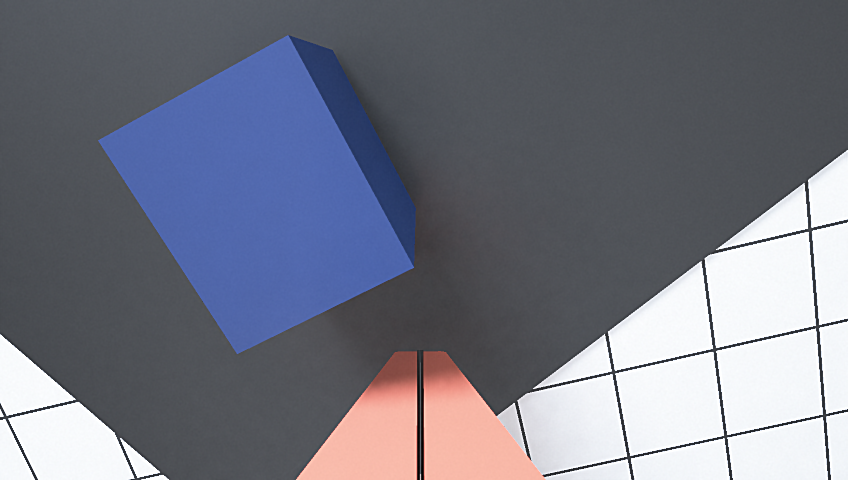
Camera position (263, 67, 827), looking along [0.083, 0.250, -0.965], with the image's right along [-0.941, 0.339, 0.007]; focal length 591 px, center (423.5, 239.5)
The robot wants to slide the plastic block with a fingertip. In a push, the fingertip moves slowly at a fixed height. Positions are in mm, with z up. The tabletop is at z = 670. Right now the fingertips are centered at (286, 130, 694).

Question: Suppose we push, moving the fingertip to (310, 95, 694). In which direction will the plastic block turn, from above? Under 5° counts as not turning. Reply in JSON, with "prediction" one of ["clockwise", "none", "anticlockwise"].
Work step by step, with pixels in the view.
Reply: The push goes from (420, 358) to (273, 264).
In the view, it goes mostly left.
The center of mass is at (291, 181).
The push's line passes below the center of mass.
Pushing left, below the center of mass, turns it clockwise.
Answer: {"prediction": "clockwise"}
